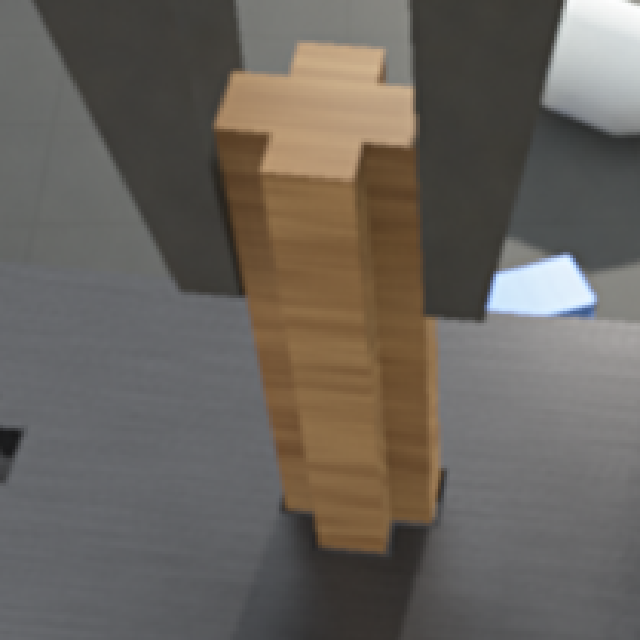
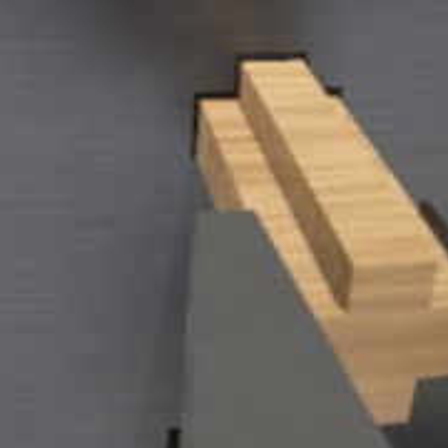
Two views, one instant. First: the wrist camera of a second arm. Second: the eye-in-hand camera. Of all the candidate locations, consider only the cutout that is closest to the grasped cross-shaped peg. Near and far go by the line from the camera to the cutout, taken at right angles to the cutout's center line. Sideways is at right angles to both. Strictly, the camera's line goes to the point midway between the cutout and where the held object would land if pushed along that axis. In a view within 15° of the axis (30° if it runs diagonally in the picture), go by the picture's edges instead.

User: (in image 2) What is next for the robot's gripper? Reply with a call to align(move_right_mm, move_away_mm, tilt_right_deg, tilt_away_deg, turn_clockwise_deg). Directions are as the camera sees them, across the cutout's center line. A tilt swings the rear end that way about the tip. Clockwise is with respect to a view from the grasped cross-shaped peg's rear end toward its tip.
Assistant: align(0.1, -0.3, 0, 0, 0)
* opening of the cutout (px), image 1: (364, 489)
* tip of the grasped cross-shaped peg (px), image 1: (363, 490)
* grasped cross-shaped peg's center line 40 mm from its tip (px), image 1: (330, 165)
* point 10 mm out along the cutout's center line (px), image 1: (358, 425)
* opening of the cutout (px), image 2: (267, 124)
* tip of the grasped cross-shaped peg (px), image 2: (267, 127)
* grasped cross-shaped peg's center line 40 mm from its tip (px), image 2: (366, 315)
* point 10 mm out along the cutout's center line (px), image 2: (287, 161)
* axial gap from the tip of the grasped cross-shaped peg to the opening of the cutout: 0.2 mm
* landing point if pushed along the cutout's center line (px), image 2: (266, 126)
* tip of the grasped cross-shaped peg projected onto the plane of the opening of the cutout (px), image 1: (363, 491)
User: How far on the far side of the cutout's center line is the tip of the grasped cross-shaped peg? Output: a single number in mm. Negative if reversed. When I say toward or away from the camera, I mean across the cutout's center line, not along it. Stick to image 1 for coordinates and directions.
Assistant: -0.3
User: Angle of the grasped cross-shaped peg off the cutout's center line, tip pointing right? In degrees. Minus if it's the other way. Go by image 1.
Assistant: 0
